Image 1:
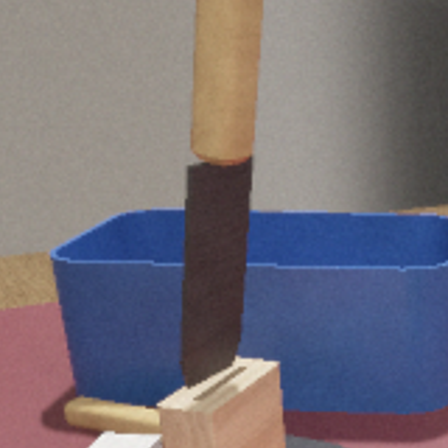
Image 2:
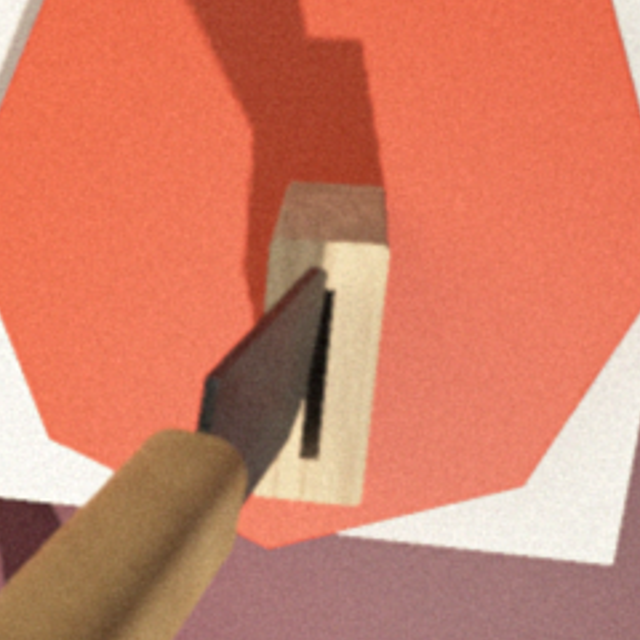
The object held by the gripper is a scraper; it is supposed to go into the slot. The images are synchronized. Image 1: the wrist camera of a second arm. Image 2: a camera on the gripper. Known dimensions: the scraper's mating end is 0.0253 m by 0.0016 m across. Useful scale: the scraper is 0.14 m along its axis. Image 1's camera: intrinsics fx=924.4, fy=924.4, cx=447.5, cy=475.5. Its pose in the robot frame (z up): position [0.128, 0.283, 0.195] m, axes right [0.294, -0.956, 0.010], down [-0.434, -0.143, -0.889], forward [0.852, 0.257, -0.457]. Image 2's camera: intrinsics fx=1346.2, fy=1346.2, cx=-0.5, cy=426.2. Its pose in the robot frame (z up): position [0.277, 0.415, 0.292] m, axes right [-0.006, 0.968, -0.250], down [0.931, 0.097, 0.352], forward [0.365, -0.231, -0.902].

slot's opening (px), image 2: x=316, y=376
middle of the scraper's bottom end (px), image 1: x=210, y=376
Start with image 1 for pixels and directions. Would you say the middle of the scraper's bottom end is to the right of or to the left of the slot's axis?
left
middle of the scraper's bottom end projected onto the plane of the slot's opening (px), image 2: x=313, y=330
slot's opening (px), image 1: x=221, y=382
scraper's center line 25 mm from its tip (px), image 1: x=214, y=289
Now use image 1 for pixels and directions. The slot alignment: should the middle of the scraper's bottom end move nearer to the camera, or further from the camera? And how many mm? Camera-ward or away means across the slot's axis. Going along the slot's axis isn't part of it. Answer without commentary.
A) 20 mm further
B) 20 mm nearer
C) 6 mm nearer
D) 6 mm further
D
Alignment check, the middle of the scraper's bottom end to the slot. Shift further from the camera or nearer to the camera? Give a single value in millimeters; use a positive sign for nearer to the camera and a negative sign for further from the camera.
-6
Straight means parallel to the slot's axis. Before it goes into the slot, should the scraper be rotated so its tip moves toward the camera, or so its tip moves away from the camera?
It should be rotated so its tip moves toward the camera.
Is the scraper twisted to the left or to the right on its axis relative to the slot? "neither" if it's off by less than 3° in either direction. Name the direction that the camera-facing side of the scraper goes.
left
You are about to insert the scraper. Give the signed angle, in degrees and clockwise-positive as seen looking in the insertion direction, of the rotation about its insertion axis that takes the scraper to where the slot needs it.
-5°
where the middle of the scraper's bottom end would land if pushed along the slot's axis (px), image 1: x=212, y=392
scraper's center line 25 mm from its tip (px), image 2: x=269, y=393
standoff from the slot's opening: 4 mm
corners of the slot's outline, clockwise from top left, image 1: x=191, y=399, x=239, y=366, x=248, y=367, x=201, y=400
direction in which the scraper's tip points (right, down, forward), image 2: [0.41, -0.33, 0.85]
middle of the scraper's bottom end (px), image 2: x=312, y=339
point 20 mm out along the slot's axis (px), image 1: x=213, y=313
